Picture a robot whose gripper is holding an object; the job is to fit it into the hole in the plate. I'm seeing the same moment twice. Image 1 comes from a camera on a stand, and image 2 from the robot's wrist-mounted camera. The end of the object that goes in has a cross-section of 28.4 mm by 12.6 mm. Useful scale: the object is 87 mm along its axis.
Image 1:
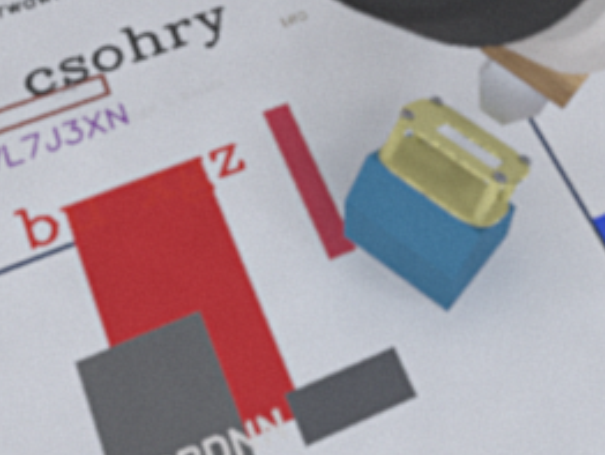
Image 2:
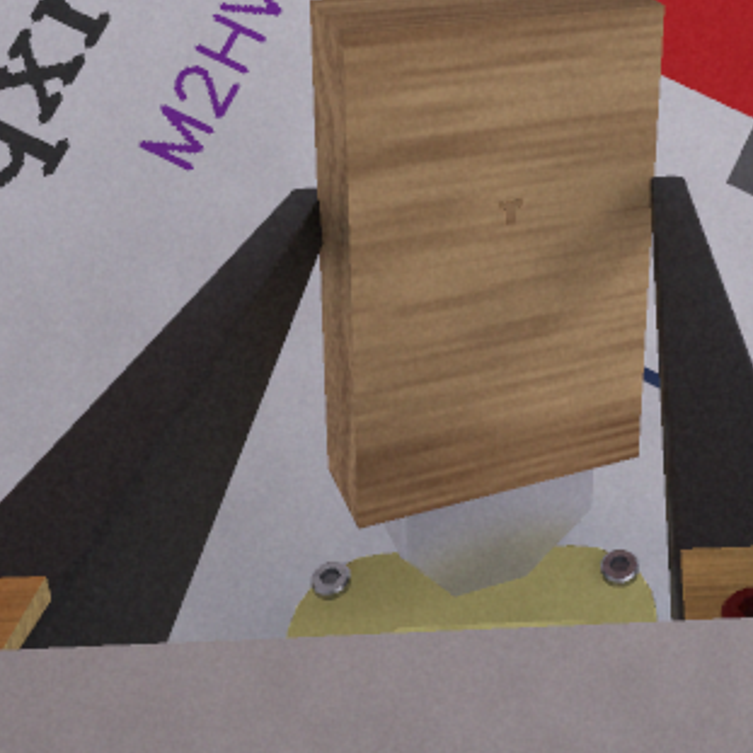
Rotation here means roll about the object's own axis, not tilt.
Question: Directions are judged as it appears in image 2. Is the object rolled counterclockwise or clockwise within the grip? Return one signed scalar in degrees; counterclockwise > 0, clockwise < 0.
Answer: 26
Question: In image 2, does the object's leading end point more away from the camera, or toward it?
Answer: away
